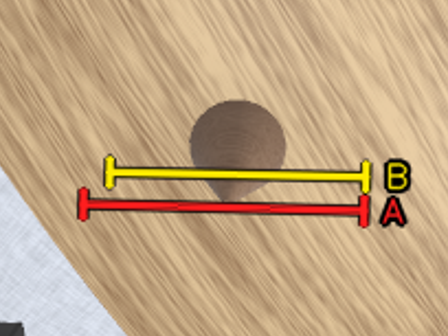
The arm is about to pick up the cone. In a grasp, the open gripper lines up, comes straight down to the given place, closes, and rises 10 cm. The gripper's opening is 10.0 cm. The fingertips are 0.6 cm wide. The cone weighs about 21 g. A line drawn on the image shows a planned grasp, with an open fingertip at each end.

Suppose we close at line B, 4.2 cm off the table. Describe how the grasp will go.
It's held firmly, and lifts cleanly.
